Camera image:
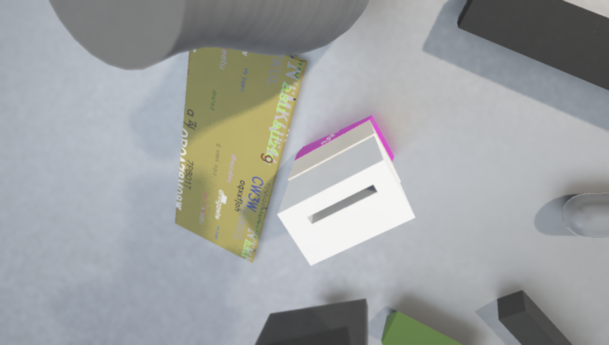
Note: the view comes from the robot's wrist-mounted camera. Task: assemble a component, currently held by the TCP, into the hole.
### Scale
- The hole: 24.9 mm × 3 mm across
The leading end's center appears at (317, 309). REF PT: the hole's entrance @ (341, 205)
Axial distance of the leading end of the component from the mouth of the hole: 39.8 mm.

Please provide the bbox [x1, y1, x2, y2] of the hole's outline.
[306, 184, 377, 224]
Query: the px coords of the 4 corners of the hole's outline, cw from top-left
(306, 217), (373, 184), (377, 192), (311, 224)
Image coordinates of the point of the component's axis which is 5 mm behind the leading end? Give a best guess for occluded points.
(315, 320)
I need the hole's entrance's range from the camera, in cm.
12.5 cm
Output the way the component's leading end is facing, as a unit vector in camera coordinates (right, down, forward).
[0.17, -0.15, 0.97]
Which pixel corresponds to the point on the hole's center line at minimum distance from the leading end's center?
(342, 276)
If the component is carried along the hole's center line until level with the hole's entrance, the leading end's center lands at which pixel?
(323, 230)
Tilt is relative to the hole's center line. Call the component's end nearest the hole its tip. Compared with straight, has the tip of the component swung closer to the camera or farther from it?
farther
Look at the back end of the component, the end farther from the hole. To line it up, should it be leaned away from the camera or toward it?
Away
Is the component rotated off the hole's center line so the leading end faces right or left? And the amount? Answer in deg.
right, 5 degrees
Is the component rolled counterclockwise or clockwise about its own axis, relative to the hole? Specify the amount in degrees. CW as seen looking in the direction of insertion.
clockwise, 15 degrees
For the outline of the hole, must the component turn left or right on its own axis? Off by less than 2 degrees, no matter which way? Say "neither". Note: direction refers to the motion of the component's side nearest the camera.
left
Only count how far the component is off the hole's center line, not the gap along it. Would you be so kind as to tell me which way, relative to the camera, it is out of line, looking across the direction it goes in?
Away from the camera
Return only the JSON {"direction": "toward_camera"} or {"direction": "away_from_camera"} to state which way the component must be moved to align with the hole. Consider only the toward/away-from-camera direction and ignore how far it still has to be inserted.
{"direction": "toward_camera"}
